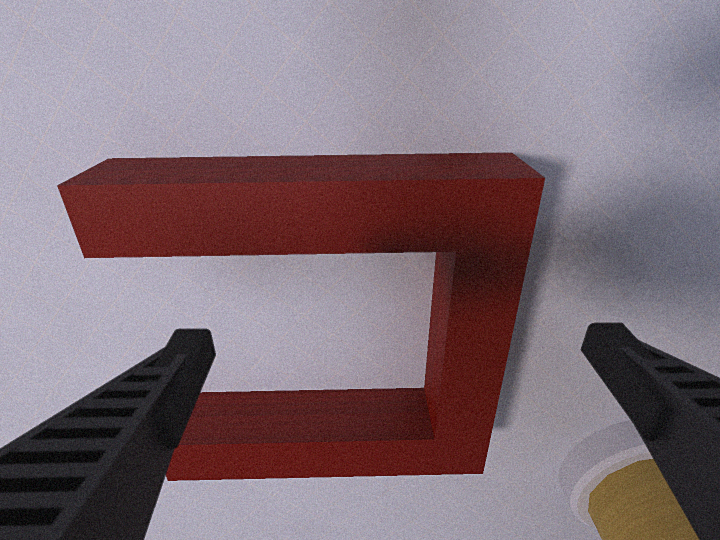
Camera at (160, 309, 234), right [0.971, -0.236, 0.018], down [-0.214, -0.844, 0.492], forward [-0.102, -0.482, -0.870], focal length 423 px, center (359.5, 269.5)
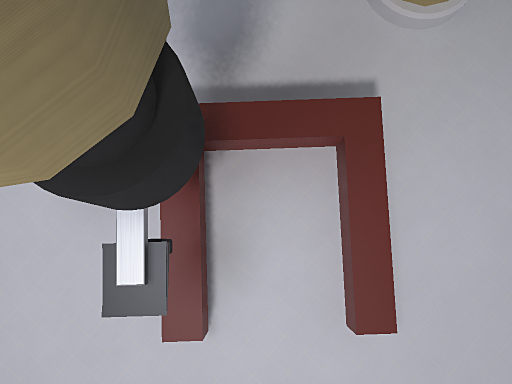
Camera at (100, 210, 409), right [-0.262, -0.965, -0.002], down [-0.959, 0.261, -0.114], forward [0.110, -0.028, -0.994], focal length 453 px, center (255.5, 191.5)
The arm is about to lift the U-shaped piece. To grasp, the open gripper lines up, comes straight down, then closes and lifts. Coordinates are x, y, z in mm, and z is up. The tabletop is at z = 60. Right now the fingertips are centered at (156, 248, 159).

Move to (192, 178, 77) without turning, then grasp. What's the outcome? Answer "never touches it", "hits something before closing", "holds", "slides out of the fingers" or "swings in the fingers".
holds

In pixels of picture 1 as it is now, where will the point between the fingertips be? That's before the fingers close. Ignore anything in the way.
(487, 326)
